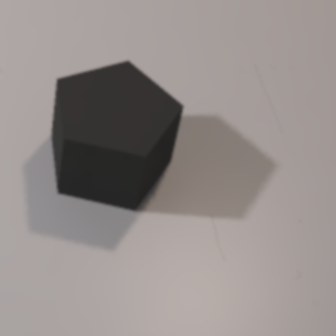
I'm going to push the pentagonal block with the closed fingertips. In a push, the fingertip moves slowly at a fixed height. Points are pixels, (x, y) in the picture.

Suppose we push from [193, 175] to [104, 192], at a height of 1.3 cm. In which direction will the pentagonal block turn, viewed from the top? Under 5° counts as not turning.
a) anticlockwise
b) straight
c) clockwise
c
